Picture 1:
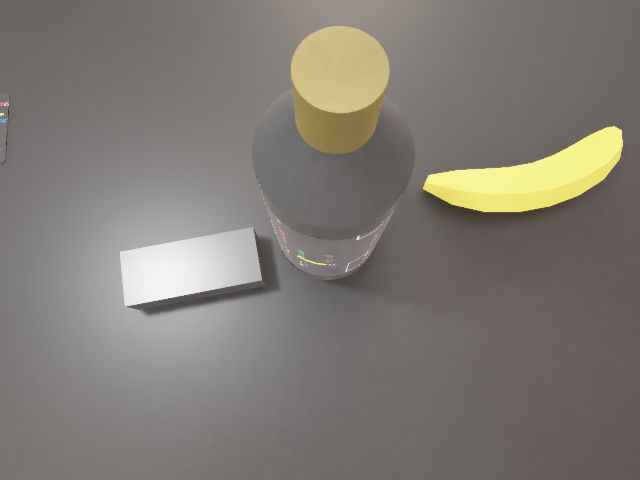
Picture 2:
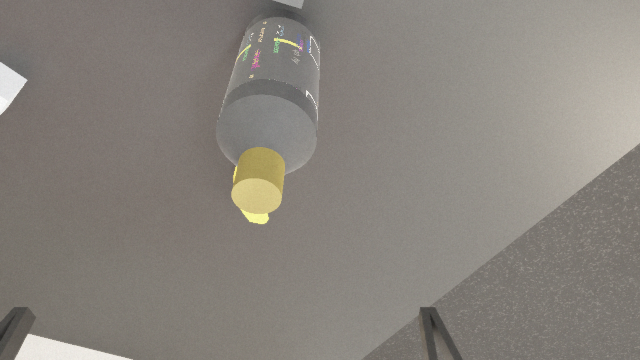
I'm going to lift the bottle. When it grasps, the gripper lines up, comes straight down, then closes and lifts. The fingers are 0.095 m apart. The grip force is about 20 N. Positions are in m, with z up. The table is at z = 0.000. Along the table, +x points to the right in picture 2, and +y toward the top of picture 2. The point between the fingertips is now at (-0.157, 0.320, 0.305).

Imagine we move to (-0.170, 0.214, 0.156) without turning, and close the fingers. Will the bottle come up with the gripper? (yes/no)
no
